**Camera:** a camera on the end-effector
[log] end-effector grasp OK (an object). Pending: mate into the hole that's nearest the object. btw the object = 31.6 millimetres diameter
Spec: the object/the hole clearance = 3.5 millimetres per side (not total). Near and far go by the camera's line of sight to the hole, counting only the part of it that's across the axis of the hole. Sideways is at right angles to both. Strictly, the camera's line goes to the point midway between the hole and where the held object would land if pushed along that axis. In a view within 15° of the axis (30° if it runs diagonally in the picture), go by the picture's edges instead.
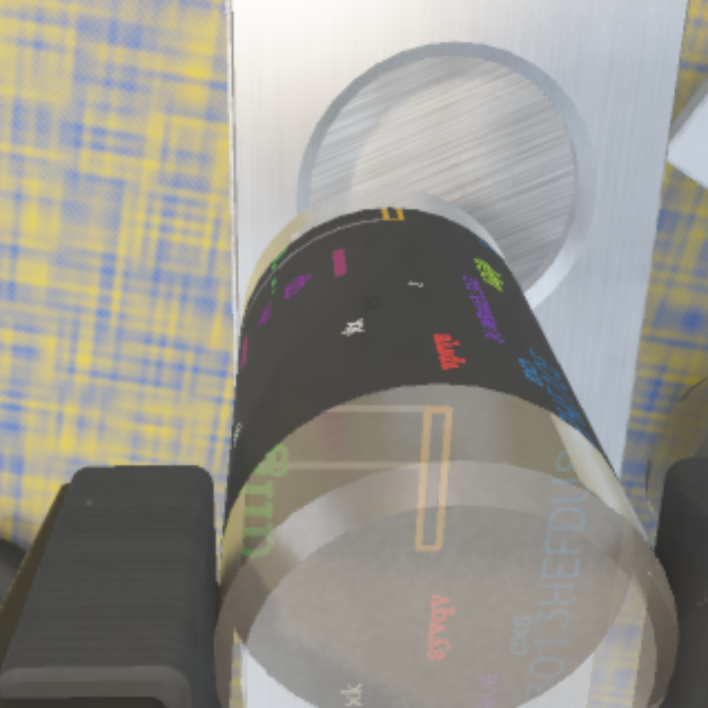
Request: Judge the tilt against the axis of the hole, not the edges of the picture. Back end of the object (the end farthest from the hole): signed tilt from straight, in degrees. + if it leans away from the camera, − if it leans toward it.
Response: 2°
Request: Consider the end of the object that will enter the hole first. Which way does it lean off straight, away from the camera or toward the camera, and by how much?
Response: Toward the camera, 2°
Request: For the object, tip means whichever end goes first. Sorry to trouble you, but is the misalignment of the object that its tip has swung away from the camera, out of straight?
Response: No
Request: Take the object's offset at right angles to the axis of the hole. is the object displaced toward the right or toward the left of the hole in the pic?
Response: toward the left
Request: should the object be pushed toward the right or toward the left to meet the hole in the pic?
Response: toward the right
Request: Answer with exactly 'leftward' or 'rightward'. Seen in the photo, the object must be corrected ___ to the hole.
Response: rightward
